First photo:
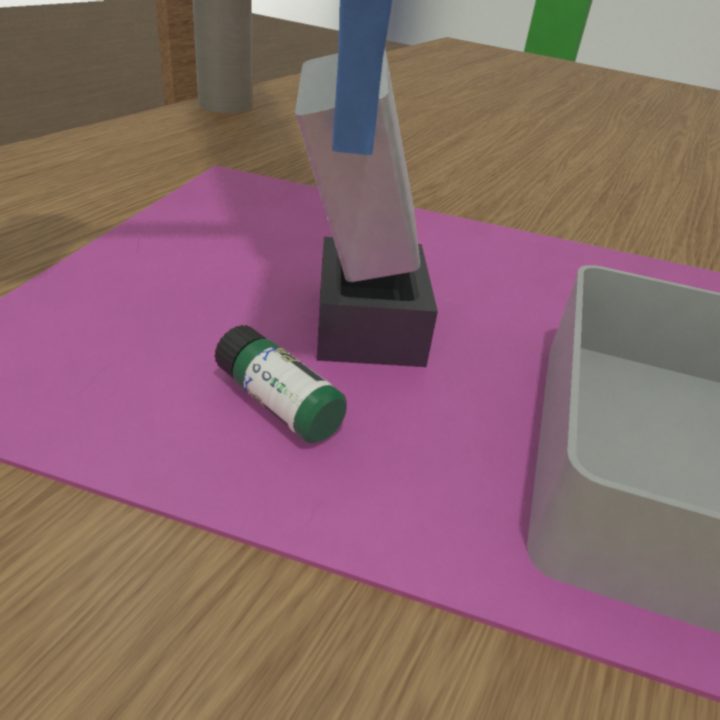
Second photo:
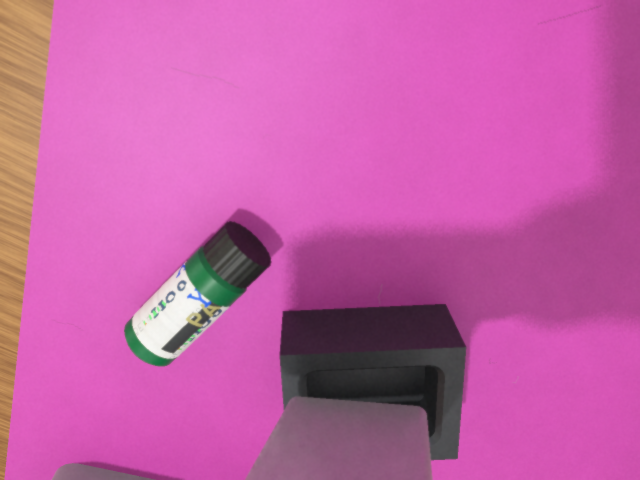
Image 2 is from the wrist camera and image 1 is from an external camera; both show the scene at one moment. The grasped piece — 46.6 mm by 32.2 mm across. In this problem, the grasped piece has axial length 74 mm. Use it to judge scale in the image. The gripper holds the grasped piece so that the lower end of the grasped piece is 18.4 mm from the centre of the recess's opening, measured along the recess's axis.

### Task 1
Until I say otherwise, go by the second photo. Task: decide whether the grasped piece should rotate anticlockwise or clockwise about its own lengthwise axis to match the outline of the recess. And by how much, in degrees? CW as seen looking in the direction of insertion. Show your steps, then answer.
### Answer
Across its leading end, its midline runs from (287, 441) to (425, 454)
Matched to the recess, that would run from (287, 443) to (425, 451)
So it's rolled about 2° clockwise
Answer: Anticlockwise, 2°
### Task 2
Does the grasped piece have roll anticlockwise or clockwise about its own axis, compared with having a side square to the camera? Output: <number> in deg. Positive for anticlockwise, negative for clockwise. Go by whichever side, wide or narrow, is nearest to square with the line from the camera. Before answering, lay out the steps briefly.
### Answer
Across its leading end, its midline runs from (287, 441) to (425, 454)
Square to the camera, that would run from (288, 430) to (424, 465)
So it's rolled about 9° anticlockwise
Answer: 9
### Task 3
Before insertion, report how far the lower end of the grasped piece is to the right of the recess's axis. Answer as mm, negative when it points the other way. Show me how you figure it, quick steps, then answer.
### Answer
Leading end at (355, 447), recess at (372, 409)
Gap along the axis ≈ 18.4 mm
Pushed straight in, it lands at (350, 410)
Its miss has a component of 21.9 px to the left
Scale that way ≈ 2.72 px/mm
Offset = 21.9 / 2.72 = 8.1 mm
Answer: -8.1
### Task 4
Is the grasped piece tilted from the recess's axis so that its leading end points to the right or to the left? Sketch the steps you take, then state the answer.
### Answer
Leading end at (355, 447)
10 mm back along its center line: (352, 461)
If it were straight, that would be at (357, 470)
The difference has a component of 4.2 px to the left
At about 3.13 px/mm, that's 4.2 / 3.13 = 1.3 mm
Its tail end leans asin(1.3 / 10) = 7° that way, so its leading end points to the right
Answer: Right
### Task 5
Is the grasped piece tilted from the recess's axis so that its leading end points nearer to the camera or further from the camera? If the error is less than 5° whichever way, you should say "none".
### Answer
Further
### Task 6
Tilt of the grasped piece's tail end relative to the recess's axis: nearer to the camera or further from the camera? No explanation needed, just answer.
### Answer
Nearer
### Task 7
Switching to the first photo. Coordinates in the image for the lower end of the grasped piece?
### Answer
(381, 243)
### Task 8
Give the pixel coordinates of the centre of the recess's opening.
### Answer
(376, 270)
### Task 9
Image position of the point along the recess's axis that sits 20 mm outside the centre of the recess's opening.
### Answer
(380, 231)
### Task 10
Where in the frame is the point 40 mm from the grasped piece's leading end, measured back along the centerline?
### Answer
(362, 162)
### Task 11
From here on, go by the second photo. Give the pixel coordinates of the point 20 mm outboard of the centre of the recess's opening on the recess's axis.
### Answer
(379, 450)
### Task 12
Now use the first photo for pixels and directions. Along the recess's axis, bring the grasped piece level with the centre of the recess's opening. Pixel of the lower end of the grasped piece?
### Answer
(376, 279)
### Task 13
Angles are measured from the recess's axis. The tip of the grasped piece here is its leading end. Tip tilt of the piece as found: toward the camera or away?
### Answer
As found, the tip is tilted 12° away from the camera.
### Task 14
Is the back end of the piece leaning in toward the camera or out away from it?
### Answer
toward
